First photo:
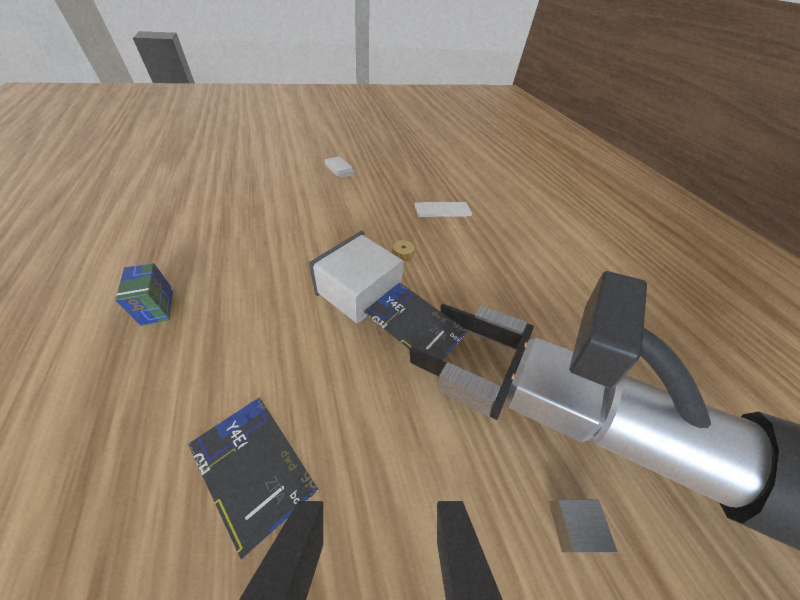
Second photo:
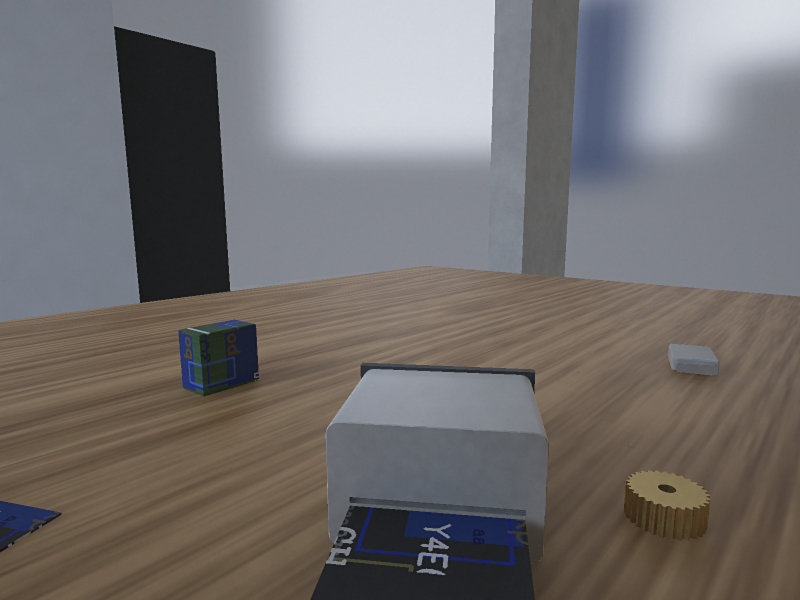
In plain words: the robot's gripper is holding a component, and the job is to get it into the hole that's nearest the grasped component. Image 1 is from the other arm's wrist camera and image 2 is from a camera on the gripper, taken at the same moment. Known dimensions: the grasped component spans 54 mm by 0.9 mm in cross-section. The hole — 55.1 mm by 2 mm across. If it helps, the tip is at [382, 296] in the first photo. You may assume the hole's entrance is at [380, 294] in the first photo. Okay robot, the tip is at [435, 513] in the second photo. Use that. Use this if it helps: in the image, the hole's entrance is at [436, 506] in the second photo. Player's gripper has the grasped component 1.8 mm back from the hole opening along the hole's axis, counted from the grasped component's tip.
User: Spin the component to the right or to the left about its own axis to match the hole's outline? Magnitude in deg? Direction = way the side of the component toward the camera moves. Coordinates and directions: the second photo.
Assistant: 0.0°
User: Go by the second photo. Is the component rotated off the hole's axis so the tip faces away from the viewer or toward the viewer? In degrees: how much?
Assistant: toward, 2.5°
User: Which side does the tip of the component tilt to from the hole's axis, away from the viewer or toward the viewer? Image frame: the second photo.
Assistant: toward
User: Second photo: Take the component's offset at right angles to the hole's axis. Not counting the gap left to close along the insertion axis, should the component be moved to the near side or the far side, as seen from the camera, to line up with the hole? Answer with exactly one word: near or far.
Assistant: near
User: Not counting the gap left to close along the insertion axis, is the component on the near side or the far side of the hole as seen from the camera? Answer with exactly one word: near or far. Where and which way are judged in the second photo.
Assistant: far
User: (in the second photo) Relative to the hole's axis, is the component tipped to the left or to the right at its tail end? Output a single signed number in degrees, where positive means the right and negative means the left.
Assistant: -0.1
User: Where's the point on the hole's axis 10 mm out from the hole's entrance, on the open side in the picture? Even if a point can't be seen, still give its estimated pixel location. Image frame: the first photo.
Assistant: [388, 299]
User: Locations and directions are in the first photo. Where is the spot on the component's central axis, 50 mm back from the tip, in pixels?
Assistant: [421, 325]
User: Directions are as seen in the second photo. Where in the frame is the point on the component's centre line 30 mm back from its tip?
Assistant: [424, 584]
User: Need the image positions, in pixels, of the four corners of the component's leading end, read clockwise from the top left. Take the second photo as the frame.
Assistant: [354, 505], [520, 519], [520, 521], [354, 508]
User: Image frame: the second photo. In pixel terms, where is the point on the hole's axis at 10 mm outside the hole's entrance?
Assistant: [433, 525]
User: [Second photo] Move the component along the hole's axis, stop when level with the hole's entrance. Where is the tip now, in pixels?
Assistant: [436, 510]
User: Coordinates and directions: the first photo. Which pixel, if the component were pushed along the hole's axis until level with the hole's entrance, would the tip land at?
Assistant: [380, 295]
